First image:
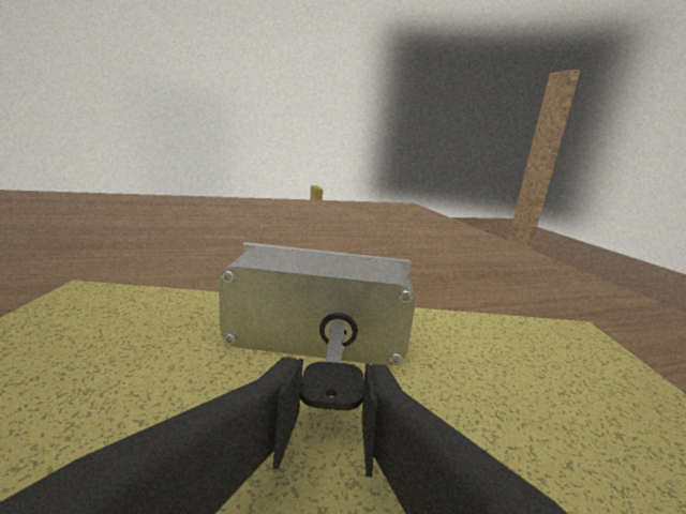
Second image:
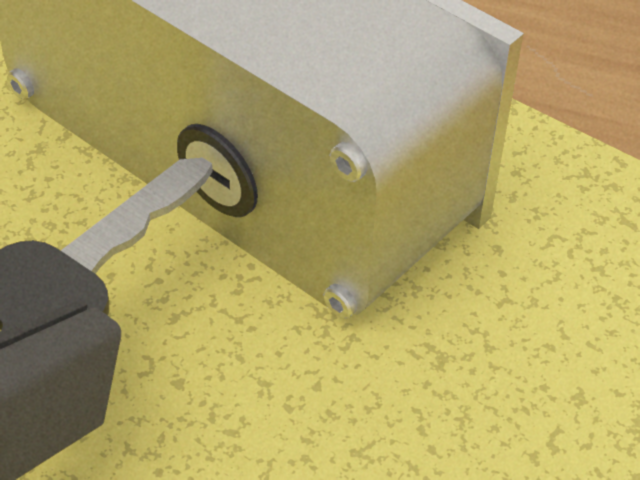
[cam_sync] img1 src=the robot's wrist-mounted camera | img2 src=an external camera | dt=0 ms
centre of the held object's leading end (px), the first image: (339, 326)
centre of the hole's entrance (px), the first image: (338, 331)
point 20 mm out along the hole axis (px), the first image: (334, 354)
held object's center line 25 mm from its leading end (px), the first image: (336, 355)
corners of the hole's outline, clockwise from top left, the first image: (330, 328), (346, 330), (346, 334), (329, 332)
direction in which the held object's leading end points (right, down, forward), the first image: [0.05, -0.30, 0.95]
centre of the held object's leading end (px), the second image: (207, 164)
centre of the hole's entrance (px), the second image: (213, 173)
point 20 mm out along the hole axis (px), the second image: (133, 234)
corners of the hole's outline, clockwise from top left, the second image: (196, 157), (230, 180), (230, 190), (196, 167)
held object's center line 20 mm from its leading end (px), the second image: (128, 225)
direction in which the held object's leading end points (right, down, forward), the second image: [0.63, -0.56, 0.55]
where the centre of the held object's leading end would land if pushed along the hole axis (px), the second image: (213, 159)
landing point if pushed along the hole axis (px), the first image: (339, 324)
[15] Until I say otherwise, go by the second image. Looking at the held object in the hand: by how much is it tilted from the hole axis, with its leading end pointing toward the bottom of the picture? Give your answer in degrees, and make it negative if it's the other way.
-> -1
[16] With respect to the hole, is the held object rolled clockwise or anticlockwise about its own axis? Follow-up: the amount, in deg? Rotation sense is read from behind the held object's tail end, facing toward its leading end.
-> anticlockwise, 2°
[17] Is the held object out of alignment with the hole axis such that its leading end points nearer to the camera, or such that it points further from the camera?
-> further
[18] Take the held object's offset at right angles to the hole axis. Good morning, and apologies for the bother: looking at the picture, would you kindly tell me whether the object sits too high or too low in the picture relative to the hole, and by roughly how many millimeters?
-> Too high, by 2.0 mm
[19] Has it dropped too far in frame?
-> No
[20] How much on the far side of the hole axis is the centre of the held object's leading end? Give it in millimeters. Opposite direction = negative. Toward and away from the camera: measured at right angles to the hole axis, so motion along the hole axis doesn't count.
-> -3.4
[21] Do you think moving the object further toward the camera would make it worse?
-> Yes
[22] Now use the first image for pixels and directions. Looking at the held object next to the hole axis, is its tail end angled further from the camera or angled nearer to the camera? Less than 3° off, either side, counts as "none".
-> none
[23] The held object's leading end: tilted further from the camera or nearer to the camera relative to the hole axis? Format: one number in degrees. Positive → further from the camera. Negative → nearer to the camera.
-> 1
